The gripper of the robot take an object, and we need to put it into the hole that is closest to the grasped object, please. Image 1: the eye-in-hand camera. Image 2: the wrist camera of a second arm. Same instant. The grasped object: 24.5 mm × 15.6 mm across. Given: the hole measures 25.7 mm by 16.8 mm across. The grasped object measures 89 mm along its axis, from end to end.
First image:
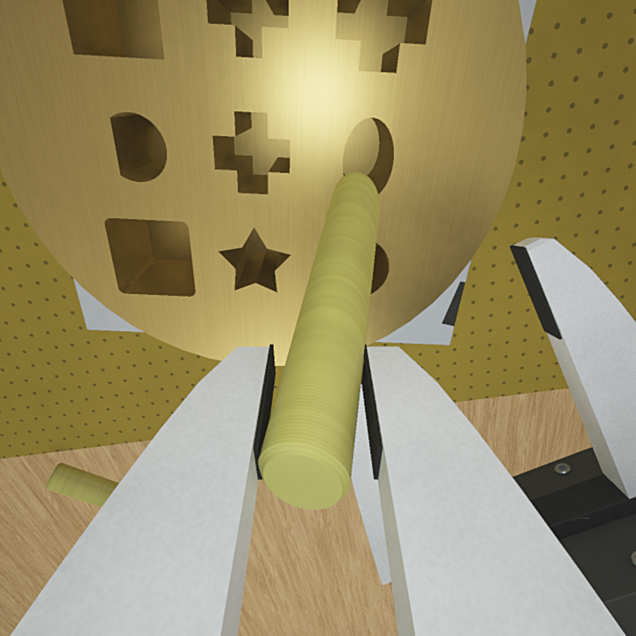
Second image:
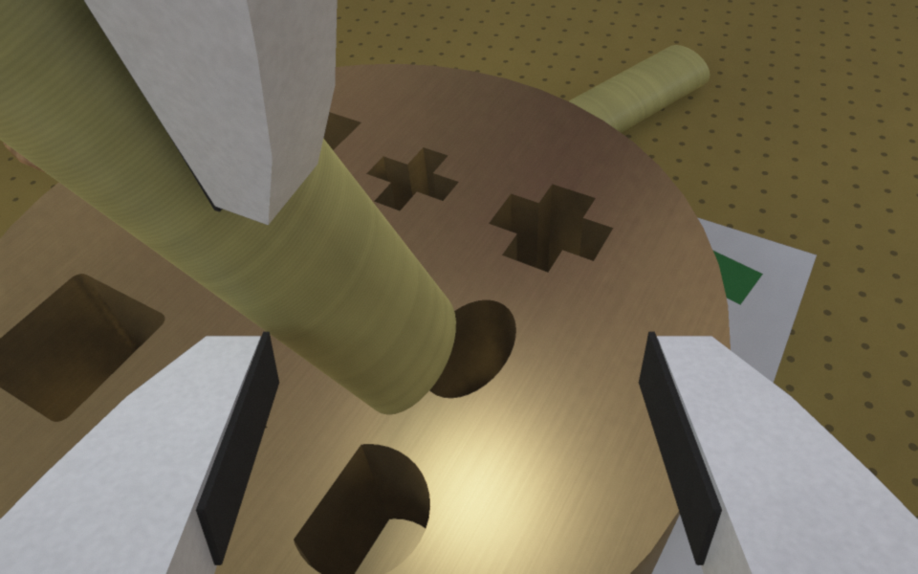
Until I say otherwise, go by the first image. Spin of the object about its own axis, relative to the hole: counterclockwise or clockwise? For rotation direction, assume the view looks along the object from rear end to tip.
counterclockwise
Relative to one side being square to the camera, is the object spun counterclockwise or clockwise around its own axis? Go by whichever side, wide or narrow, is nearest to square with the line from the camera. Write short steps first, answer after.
Across its tip, its midline runs from (334, 205) to (375, 208)
Square to the camera, that would run from (334, 203) to (375, 210)
So it's rolled about 7° counterclockwise
=> counterclockwise
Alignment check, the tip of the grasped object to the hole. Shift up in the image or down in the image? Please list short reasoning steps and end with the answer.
Tip at (355, 207), hole at (368, 161)
Gap along the axis ≈ 11.0 mm
Pushed straight in, it lands at (352, 199)
Its miss has a component of 38.1 px down in the image
Scale that way ≈ 3.1 px/mm
Offset = 38.1 / 3.1 = 12.3 mm
=> up
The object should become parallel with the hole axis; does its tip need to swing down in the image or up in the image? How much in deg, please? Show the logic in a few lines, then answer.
Tip at (355, 207)
50 mm back along its center line: (334, 317)
If it were straight, that would be at (374, 265)
The difference has a component of 56.6 px down in the image
At about 4.07 px/mm, that's 56.6 / 4.07 = 13.9 mm
Its rear end leans asin(13.9 / 50) = 16° that way, so its tip points up in the image
=> down, 16°
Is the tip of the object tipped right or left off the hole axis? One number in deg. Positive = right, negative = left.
9
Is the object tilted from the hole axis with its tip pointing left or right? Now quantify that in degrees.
right, 9°
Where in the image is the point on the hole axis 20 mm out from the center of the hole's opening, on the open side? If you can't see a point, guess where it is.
(375, 171)
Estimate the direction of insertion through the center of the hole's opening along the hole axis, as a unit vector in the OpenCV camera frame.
[0.00, -0.49, 0.87]
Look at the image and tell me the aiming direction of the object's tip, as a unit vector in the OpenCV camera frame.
[0.16, -0.71, 0.69]
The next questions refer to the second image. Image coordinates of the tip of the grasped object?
(412, 353)
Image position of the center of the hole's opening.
(469, 346)
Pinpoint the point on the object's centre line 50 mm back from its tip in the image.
(254, 198)
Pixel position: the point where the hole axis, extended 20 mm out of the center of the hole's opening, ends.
(463, 282)
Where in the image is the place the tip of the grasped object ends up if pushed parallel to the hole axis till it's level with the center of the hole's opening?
(419, 385)
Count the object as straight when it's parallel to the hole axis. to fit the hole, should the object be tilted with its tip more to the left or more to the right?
left
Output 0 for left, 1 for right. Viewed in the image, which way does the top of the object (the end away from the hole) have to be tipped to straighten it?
1
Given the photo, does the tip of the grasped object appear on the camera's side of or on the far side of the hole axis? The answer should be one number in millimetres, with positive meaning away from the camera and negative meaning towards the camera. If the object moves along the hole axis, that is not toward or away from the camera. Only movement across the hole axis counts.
-7.4
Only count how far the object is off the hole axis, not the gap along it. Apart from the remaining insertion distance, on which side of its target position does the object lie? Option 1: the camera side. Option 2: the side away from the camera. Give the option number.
1
